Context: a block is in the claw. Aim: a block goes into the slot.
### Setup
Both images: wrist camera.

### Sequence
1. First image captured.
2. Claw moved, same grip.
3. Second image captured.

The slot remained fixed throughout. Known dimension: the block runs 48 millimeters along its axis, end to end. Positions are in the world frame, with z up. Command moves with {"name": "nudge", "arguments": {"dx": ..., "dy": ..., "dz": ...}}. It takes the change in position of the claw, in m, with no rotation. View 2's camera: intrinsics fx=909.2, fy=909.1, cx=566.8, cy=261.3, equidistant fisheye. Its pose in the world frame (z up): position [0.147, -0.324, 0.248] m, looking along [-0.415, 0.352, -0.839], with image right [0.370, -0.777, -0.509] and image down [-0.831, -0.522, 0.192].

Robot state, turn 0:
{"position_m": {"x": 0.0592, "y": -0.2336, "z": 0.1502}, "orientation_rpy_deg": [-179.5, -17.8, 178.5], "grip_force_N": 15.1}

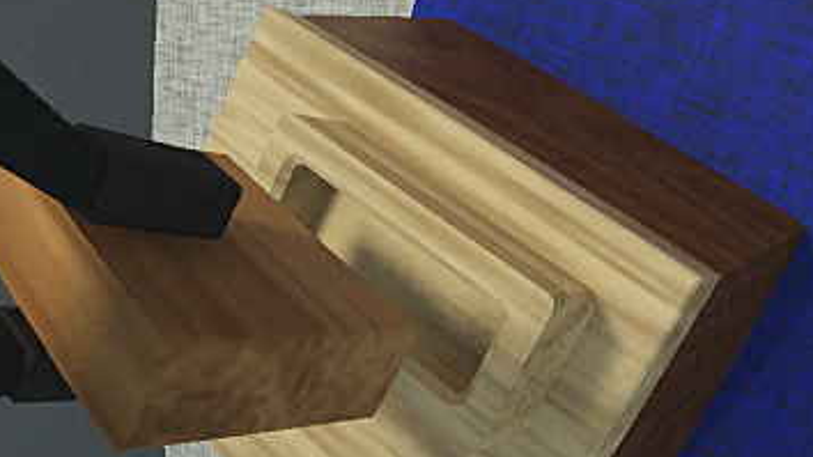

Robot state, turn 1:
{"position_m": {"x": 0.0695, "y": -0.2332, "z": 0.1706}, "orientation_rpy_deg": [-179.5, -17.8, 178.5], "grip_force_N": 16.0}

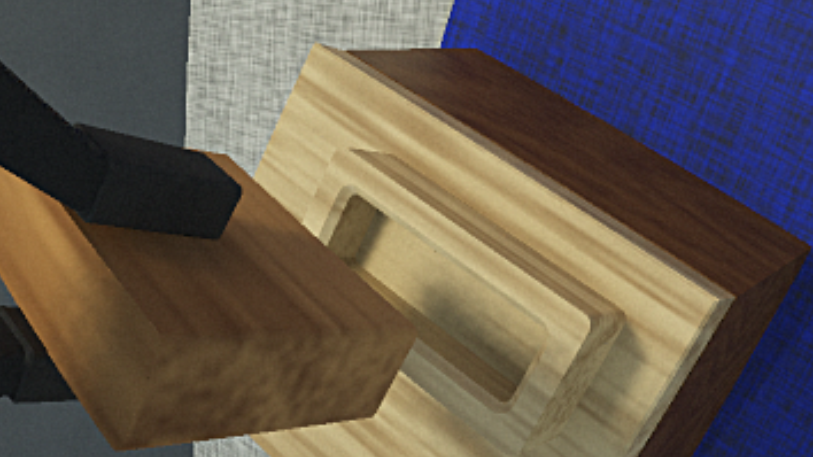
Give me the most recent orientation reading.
[-179.5, -17.8, 178.5]

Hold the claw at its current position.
{"name": "nudge", "arguments": {"dx": 0.0000, "dy": 0.0000, "dz": 0.0000}}
